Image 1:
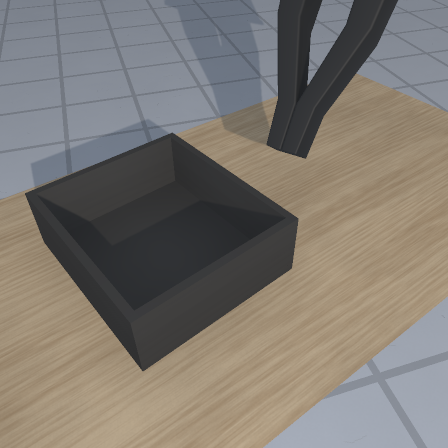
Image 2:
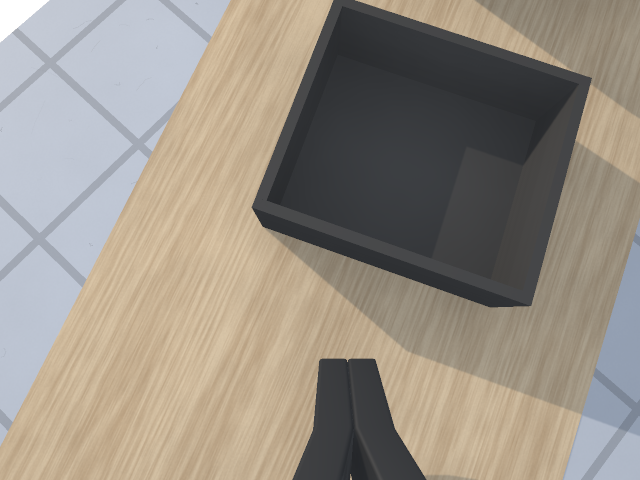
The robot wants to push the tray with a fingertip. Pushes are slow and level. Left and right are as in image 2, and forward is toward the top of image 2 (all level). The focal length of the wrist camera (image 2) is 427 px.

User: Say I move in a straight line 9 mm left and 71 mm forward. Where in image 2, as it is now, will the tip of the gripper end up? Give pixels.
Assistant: [319, 182]

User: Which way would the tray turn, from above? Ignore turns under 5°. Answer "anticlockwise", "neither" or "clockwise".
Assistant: clockwise

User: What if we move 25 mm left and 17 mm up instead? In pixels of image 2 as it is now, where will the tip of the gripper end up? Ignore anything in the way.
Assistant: [267, 393]

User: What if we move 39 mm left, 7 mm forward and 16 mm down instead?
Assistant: [241, 359]
